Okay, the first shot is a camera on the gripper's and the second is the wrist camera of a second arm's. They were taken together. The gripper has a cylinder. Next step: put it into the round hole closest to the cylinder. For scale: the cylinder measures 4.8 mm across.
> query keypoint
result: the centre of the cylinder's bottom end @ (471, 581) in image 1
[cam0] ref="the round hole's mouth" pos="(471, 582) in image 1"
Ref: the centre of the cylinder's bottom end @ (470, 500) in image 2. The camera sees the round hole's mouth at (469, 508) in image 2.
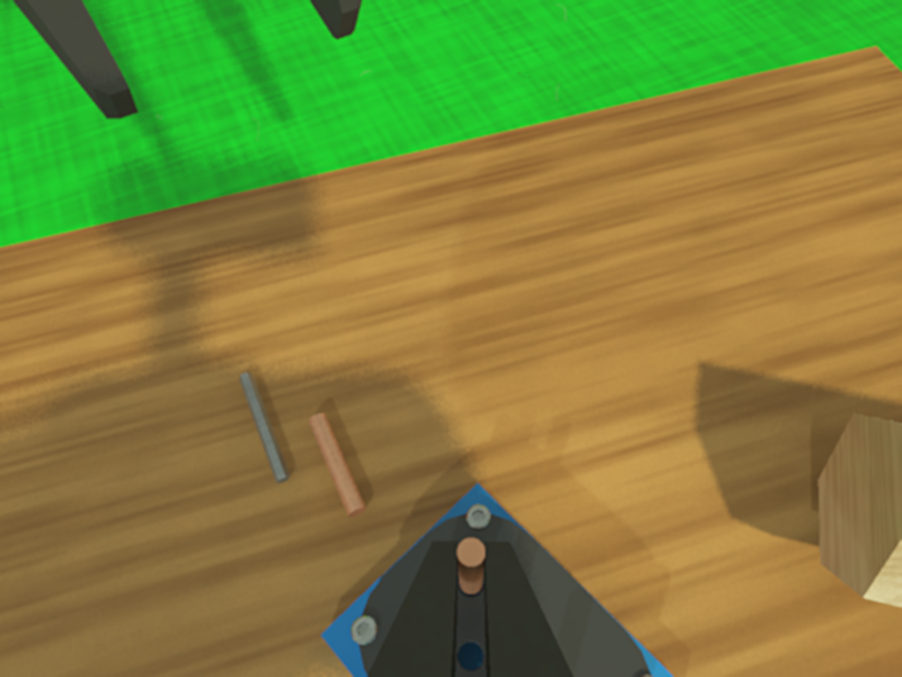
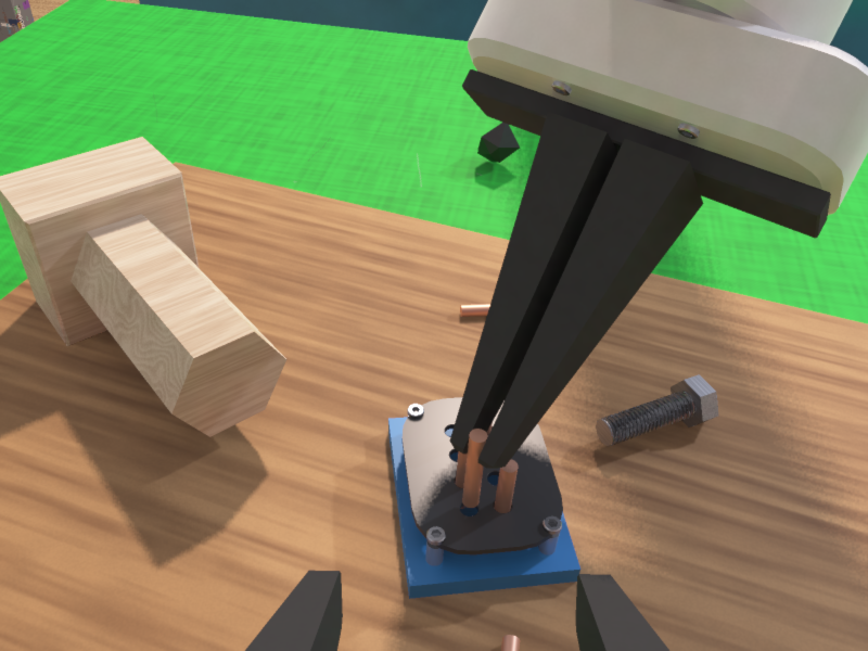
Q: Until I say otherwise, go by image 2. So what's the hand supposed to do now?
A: It's lined up and straight, so guide it straight in.
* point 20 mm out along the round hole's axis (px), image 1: (471, 564)
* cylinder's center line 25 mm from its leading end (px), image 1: (471, 556)
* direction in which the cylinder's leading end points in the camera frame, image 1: [0.03, 0.50, 0.86]
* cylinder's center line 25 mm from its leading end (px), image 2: (477, 443)
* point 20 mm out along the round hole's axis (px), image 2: (474, 463)
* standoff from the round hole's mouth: 3.1 mm
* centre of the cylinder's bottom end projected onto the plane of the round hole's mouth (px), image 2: (469, 507)
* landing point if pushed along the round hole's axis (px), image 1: (471, 584)
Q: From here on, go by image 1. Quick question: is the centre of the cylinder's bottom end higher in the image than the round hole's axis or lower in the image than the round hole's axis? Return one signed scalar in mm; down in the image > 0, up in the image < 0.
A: 0.3
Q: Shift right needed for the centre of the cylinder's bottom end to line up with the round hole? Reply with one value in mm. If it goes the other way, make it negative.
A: 0.0
